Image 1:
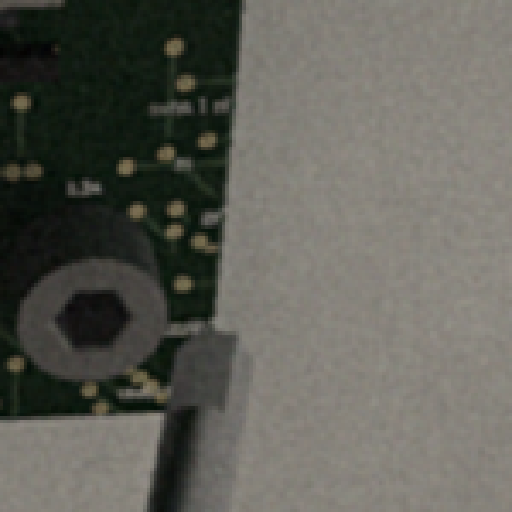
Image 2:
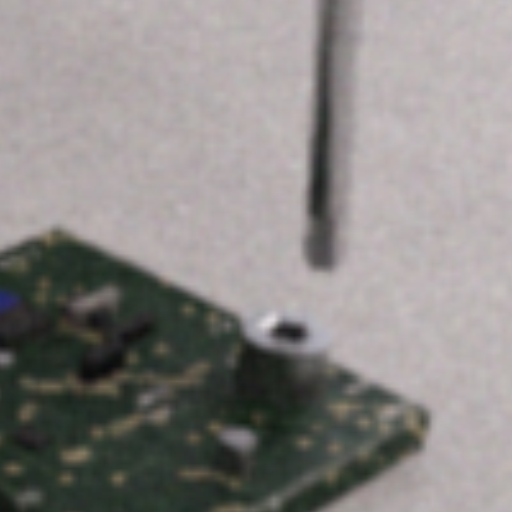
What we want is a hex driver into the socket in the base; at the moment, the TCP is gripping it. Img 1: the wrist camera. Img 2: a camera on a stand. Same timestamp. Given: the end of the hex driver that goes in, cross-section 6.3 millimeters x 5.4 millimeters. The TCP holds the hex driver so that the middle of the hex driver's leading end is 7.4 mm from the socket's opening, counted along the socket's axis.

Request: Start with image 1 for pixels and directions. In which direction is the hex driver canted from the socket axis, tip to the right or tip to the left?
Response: Right
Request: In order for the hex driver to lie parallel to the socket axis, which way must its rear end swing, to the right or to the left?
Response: Right
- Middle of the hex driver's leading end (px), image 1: (216, 354)
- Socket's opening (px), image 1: (92, 321)
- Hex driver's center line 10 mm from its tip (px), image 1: (201, 436)
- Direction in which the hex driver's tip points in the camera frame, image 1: [0.23, -0.63, 0.74]
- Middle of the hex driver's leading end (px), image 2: (324, 261)
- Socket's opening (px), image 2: (287, 330)
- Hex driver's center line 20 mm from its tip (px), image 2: (331, 150)
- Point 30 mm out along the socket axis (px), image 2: (323, 133)
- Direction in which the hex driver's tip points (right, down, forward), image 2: [0.01, 0.77, 0.64]
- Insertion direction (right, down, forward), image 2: [-0.13, 0.90, 0.41]
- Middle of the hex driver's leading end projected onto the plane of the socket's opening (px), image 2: (315, 307)
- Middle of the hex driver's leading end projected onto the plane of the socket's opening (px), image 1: (200, 301)
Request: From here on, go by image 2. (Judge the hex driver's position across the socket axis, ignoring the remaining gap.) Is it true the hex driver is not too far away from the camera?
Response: No
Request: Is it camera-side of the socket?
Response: No.
